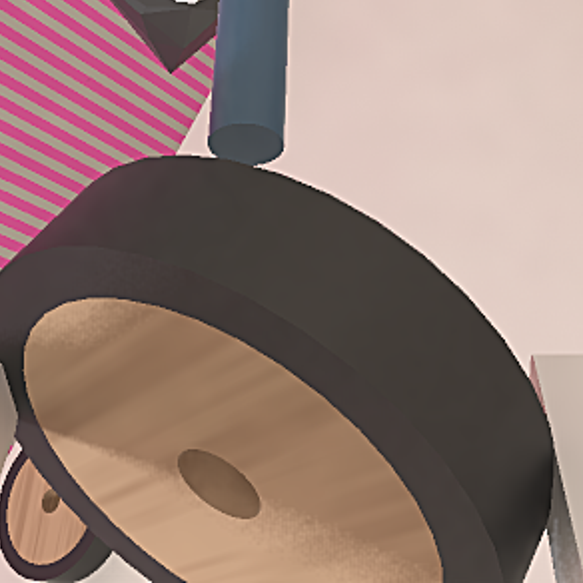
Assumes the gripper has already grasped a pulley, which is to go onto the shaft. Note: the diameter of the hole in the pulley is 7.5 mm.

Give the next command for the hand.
Tilt the pulley's tail end 28.5 degrees to the right and 14.1 degrees further from the camera, pivoting on its leading end. Shift the pulley 0.49 cm to the left and 0.21 cm nearer to the camera. Then guide it straight on.
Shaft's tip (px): (245, 145)
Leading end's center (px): (292, 376)
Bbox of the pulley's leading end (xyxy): [68, 150, 559, 568]
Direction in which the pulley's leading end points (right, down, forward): [0.47, -0.55, 0.70]
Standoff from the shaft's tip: 2.14 cm
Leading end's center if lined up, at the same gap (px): (233, 364)
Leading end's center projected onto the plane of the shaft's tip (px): (298, 159)
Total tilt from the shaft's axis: 31.5 degrees
